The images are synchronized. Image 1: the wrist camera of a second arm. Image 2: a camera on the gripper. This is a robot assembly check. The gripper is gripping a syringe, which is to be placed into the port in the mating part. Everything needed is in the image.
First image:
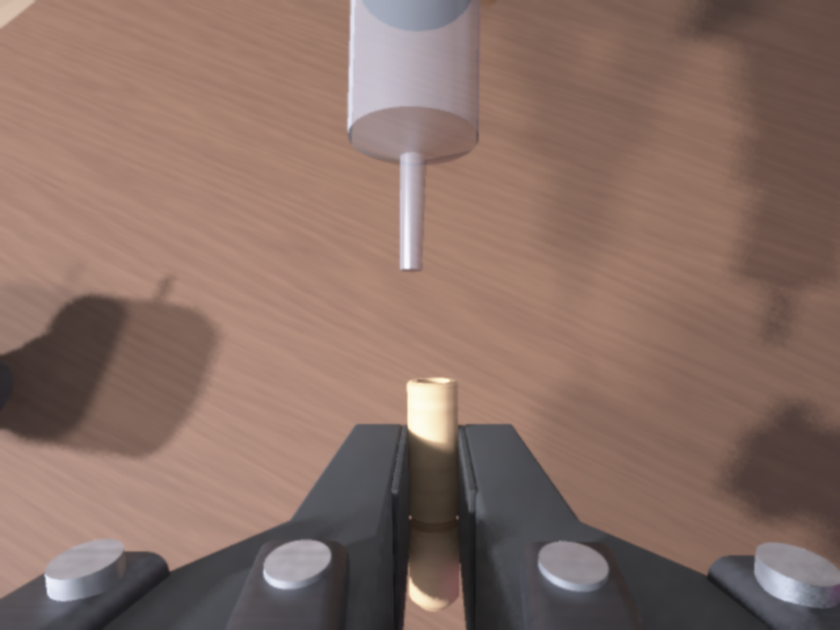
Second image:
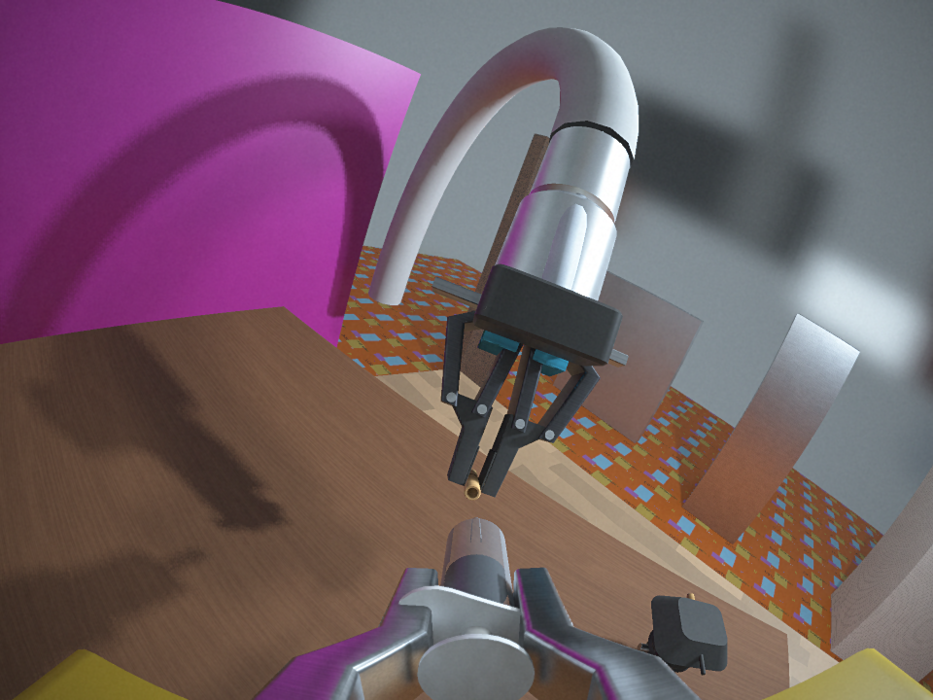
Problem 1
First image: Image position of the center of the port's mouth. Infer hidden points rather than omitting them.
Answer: (432, 380)
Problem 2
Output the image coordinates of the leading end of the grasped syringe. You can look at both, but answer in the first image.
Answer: (411, 270)
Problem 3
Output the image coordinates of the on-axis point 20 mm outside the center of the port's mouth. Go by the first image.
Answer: (431, 245)
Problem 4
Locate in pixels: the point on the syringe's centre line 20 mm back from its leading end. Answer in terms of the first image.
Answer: (413, 149)
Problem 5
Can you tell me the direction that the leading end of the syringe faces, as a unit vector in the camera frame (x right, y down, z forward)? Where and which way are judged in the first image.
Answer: [-0.02, 1.00, -0.06]
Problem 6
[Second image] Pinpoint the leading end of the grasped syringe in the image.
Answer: (475, 520)
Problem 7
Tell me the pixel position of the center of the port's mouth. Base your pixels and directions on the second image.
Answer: (472, 493)
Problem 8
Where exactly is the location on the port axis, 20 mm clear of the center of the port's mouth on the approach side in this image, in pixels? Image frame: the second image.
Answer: (474, 507)
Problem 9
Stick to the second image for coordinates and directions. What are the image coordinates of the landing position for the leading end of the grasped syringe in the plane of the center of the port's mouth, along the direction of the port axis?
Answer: (474, 507)
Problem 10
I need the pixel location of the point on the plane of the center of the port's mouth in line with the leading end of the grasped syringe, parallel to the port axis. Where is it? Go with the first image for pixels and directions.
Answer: (412, 375)
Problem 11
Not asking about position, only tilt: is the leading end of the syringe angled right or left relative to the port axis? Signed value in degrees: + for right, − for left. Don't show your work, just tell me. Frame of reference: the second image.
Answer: 3
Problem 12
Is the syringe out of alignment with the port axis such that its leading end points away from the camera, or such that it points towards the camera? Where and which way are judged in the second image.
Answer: Towards
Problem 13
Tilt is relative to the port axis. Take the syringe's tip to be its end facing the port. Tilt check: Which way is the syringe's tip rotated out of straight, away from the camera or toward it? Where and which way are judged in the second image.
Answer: The tip is rotated 3° toward the camera.
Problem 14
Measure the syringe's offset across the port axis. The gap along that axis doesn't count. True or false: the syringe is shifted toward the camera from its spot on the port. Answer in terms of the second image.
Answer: False
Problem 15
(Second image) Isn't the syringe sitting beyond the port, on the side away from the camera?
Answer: Yes
